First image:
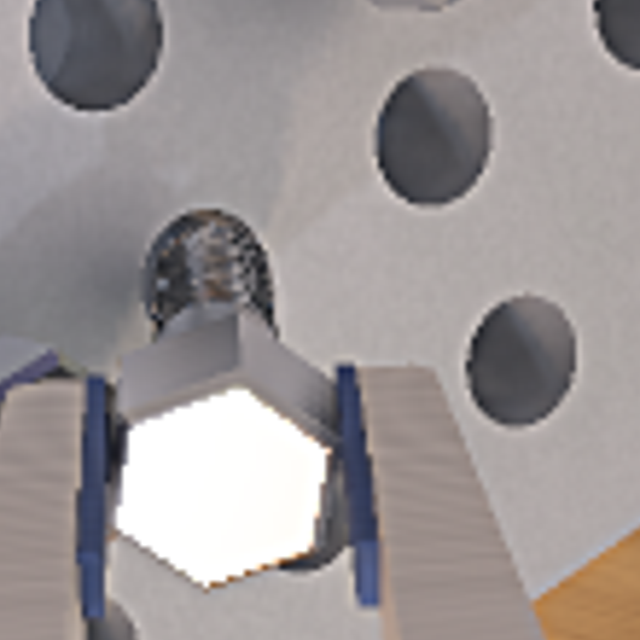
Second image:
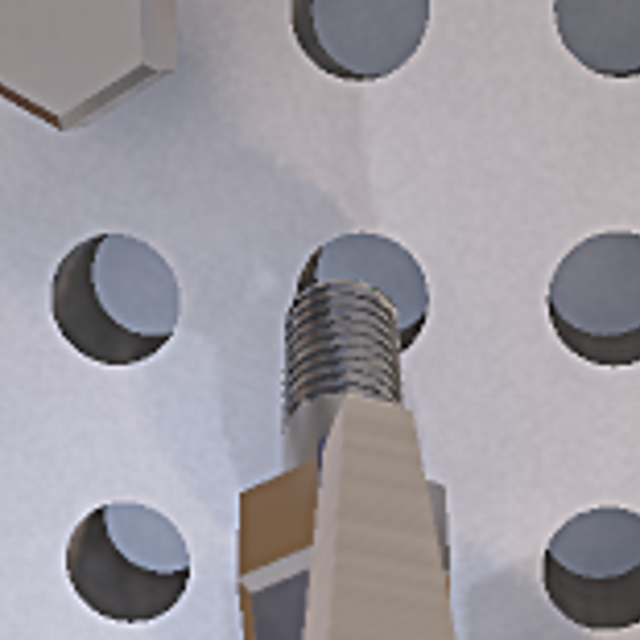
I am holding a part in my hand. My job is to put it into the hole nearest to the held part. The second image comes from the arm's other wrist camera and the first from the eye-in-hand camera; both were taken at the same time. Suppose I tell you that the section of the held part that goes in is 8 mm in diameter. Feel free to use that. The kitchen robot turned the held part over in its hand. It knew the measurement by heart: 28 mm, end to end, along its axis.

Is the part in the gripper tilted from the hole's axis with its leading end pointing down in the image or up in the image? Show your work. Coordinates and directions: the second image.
Leading end at (341, 320)
10 mm back along its center line: (343, 420)
If it were straight, that would be at (327, 343)
The difference has a component of 80.0 px down in the image
At about 15.21 px/mm, that's 80.0 / 15.21 = 5.3 mm
Its back end leans asin(5.3 / 10) = 32° that way, so its leading end points up in the image
Final answer: up
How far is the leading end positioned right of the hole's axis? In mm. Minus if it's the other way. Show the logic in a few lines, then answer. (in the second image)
Leading end at (341, 320), hole at (362, 299)
Gap along the axis ≈ 3.6 mm
Pushed straight in, it lands at (346, 313)
Its miss has a component of 15.6 px left
Scale that way ≈ 14.1 px/mm
Offset = 15.6 / 14.1 = 1.1 mm
Final answer: -1.1
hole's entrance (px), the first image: (205, 281)
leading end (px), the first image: (213, 279)
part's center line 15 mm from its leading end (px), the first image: (217, 384)
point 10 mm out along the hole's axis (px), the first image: (280, 298)
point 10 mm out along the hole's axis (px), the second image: (349, 320)
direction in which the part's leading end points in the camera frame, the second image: [0.00, -0.76, 0.65]
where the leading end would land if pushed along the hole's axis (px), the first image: (187, 273)
